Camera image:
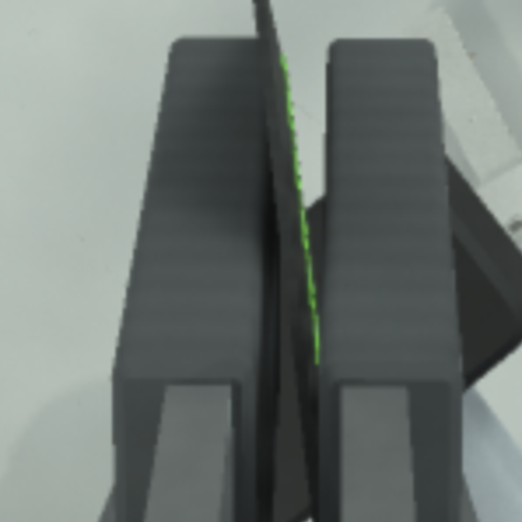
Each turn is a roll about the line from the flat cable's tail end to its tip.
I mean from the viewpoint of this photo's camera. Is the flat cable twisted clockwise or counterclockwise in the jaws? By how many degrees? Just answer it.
7.4° counterclockwise

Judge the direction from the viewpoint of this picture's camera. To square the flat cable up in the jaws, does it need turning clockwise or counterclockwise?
clockwise

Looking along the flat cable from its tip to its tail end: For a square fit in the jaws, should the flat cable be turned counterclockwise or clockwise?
counterclockwise

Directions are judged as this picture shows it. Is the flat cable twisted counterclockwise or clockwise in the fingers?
counterclockwise
